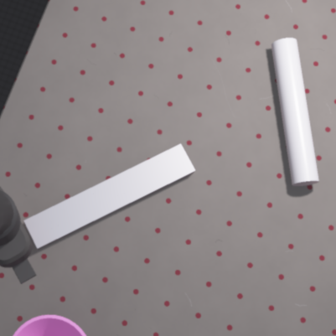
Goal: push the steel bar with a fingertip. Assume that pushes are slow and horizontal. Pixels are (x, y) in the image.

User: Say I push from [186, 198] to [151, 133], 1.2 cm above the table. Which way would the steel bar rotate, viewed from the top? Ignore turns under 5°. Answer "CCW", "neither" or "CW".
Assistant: CCW
